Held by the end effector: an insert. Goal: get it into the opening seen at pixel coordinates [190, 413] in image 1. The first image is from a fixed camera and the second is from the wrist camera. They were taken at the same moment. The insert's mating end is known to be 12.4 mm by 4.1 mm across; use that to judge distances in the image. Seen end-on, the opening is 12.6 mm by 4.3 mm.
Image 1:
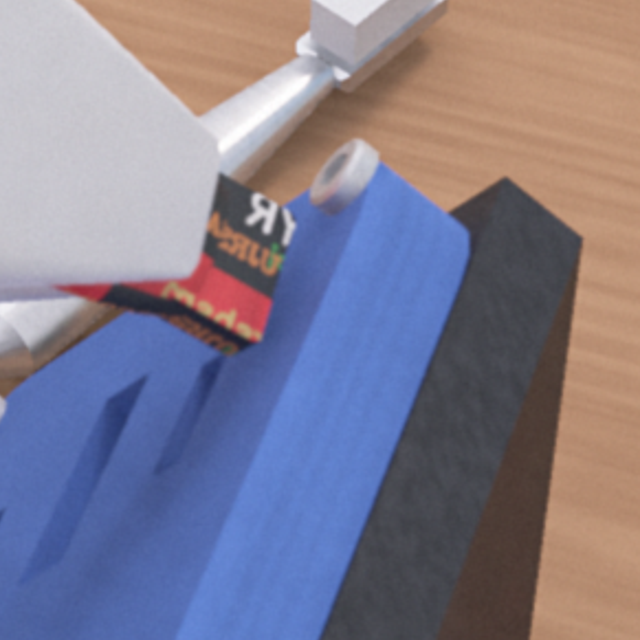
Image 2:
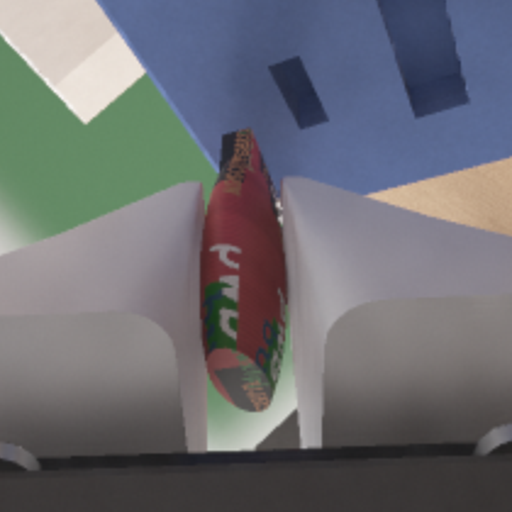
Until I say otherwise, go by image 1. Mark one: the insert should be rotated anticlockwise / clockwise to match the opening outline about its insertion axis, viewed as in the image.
anticlockwise
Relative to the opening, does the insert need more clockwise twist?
No.
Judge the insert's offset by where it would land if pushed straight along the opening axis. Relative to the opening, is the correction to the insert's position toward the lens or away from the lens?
Away from the lens
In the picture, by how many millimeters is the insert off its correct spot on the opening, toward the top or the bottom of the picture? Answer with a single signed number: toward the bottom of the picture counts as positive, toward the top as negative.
-12 mm
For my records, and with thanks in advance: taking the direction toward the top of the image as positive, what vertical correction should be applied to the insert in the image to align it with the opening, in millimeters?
-12 mm
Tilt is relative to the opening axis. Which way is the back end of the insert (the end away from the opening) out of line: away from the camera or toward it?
Toward it
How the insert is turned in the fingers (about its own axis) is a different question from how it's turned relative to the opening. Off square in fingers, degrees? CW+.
-17°
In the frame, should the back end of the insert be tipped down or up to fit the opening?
up
